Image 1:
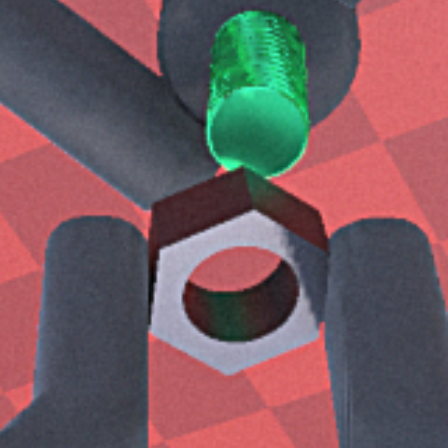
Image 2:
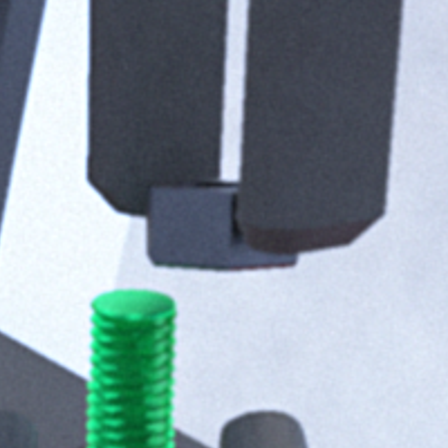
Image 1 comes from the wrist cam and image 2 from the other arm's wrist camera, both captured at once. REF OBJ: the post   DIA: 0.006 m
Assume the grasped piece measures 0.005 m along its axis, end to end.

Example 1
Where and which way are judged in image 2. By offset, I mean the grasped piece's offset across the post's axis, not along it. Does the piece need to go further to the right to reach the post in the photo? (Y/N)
N

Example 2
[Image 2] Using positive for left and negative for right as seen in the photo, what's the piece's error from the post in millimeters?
-5.6 mm

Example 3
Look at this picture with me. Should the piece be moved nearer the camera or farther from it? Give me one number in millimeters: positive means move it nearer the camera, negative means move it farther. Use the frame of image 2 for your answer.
+2.9 mm

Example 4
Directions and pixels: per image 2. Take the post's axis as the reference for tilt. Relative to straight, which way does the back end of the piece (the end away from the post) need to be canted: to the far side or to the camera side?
Camera side

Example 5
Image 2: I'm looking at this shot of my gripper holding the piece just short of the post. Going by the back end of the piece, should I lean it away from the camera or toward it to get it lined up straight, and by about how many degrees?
Toward the camera, 10°

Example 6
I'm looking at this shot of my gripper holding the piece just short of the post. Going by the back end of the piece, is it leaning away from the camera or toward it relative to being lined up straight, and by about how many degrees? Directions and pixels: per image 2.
Away from the camera, 10°
